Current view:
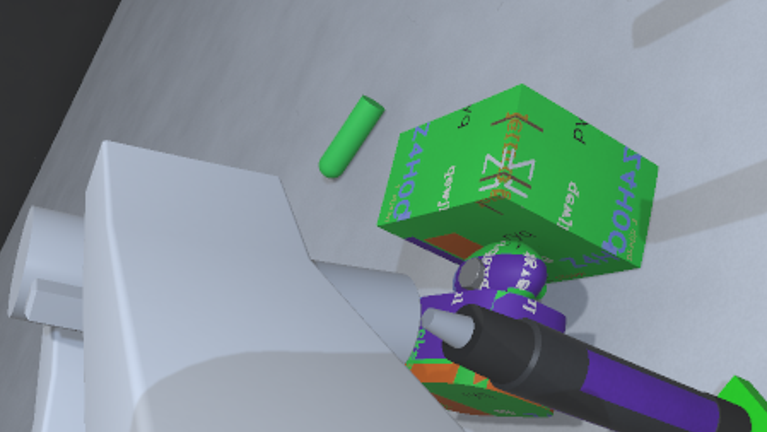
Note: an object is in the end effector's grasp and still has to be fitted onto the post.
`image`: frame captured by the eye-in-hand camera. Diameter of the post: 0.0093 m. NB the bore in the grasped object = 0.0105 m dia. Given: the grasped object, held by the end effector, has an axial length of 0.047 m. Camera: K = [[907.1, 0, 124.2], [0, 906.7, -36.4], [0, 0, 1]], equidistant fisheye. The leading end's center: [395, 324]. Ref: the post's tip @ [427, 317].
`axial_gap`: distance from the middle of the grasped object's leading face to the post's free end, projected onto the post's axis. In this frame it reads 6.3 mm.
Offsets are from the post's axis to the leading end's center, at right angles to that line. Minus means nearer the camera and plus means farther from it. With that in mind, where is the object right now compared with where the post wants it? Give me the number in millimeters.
-3.4 mm
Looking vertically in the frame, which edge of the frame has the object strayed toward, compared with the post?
The bottom edge
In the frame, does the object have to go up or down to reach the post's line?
It has to go up in the frame.
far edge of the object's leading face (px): [373, 314]
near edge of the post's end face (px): [432, 319]
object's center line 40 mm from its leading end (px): [82, 274]
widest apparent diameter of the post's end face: 21 px
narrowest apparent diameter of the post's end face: 11 px
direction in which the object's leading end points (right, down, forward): [0.96, 0.24, 0.12]
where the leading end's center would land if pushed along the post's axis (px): [432, 340]
